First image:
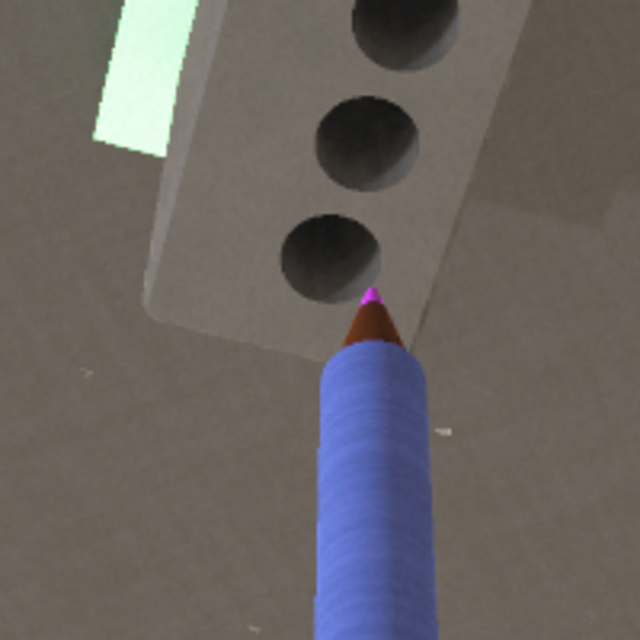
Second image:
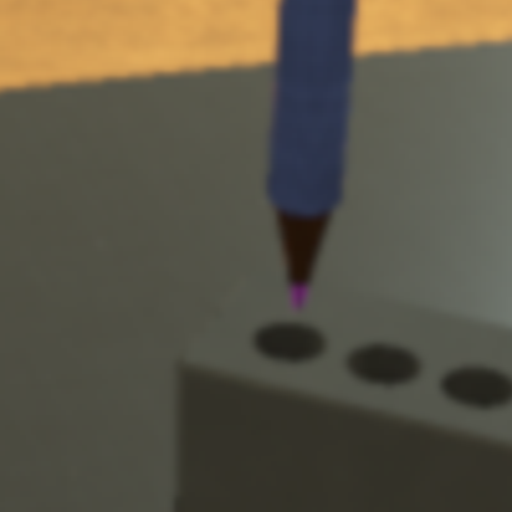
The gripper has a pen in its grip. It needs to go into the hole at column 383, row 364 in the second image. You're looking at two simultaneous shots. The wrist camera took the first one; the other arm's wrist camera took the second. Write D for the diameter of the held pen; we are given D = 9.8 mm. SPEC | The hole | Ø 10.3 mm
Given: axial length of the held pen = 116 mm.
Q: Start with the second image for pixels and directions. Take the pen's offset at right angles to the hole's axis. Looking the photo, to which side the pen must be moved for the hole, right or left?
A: Right
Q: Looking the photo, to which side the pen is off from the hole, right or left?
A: Left
